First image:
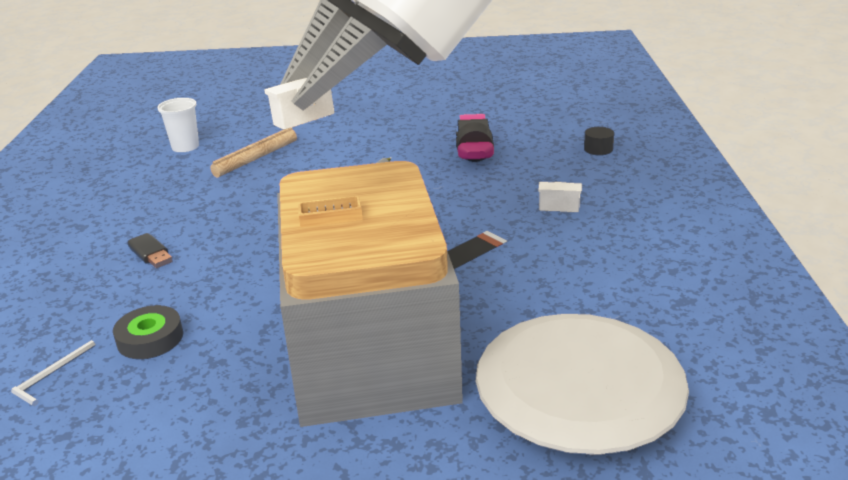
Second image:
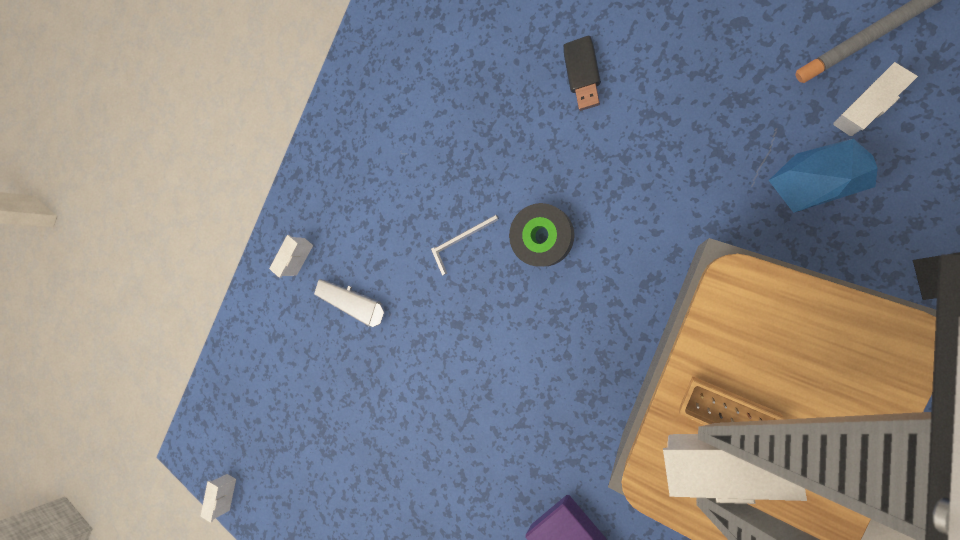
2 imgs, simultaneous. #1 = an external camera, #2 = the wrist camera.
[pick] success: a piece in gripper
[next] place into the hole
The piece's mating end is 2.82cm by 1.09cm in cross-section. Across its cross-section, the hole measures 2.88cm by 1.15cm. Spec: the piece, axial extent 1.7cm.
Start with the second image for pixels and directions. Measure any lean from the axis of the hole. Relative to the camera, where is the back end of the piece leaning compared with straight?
Toward the camera

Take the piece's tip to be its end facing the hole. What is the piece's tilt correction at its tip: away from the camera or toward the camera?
The tip needs 4° toward the camera.

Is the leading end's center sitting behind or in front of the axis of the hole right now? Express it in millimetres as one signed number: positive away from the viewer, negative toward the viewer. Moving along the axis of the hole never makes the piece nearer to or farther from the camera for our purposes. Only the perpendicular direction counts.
-4

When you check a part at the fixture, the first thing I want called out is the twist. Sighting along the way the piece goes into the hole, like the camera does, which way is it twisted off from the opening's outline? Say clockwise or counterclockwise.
counterclockwise

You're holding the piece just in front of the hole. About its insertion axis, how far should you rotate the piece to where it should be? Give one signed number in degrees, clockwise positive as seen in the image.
+28°

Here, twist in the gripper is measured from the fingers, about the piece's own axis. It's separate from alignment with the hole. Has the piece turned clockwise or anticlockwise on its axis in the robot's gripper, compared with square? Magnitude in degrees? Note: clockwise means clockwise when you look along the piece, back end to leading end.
9° anticlockwise
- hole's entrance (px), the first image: (329, 204)
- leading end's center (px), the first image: (304, 119)
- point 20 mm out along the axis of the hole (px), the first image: (325, 169)
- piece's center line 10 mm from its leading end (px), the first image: (301, 99)
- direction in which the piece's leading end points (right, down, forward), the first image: [0.09, 0.88, 0.46]
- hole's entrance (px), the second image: (730, 416)
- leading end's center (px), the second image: (724, 453)
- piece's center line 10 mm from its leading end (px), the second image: (728, 464)
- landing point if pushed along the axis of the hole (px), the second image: (710, 407)
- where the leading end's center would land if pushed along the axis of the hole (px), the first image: (315, 206)
